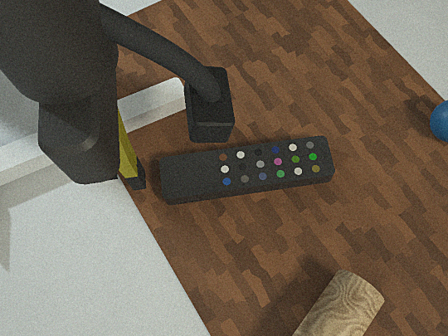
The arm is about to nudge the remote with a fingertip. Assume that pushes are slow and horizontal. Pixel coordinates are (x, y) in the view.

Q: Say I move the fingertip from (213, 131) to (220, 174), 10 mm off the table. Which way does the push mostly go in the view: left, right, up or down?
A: down

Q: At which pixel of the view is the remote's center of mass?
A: (247, 169)

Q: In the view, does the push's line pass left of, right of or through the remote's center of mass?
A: Left of it

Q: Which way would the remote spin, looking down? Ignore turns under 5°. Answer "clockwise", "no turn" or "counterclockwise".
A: counterclockwise
